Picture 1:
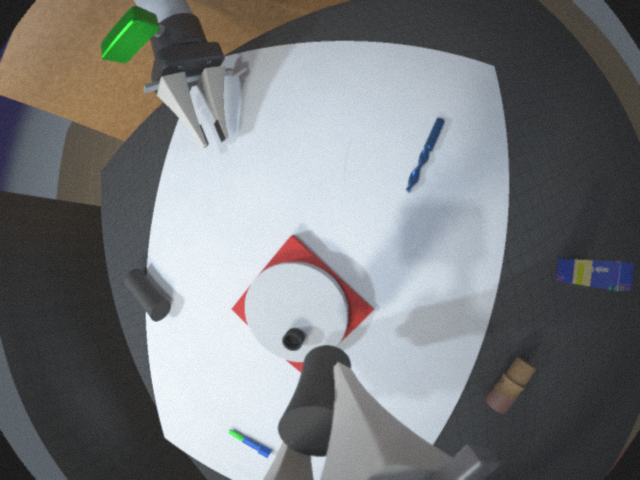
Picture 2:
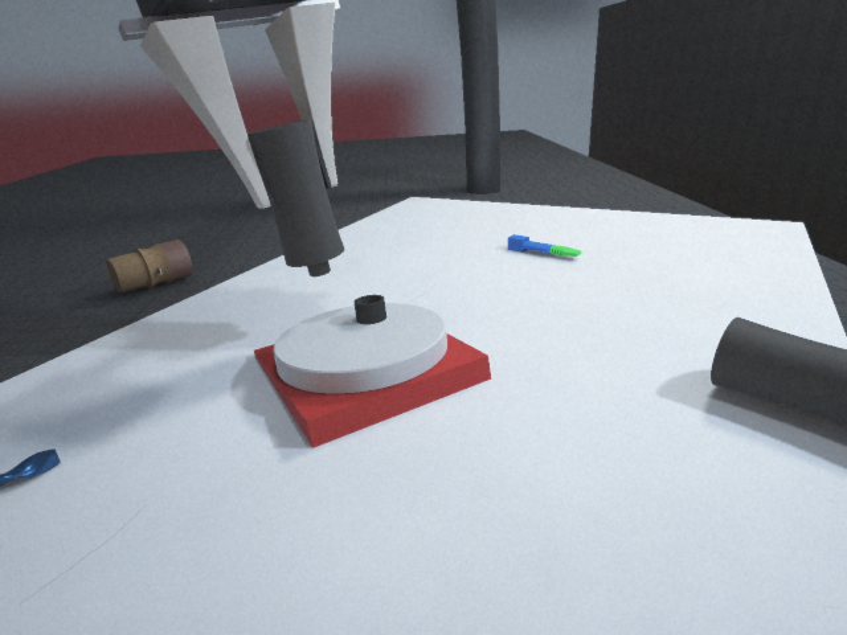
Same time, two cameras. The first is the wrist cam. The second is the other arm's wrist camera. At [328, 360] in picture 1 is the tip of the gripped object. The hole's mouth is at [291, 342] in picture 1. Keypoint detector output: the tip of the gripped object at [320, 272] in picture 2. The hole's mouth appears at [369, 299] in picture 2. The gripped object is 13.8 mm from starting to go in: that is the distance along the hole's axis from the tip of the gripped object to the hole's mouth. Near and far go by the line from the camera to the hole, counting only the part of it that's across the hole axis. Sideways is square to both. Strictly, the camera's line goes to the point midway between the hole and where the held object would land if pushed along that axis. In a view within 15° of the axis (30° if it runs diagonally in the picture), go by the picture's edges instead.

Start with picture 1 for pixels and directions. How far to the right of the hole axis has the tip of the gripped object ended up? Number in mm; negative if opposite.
31.5

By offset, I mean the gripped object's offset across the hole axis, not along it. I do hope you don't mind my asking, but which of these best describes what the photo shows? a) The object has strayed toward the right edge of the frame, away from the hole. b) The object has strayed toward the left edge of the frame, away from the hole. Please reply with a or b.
a

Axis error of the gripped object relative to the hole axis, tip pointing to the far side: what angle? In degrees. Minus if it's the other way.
6

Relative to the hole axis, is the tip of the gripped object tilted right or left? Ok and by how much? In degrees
Left, 2°

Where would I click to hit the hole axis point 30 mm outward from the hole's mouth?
[280, 360]

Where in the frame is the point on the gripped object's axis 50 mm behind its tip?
[322, 397]

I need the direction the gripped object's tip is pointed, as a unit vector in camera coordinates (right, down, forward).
[0.10, 0.07, 0.99]

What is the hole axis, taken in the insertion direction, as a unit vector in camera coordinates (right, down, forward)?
[0.16, -0.02, 0.99]

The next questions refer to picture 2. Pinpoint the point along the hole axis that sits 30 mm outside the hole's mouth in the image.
[361, 247]

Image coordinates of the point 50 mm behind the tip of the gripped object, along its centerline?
[295, 187]

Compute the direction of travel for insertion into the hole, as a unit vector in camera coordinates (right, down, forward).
[0.10, 0.93, 0.34]

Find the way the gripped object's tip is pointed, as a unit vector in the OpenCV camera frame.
[0.19, 0.90, 0.40]

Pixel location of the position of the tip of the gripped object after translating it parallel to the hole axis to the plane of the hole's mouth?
[324, 295]

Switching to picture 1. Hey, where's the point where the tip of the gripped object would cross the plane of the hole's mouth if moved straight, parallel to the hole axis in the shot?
[330, 351]
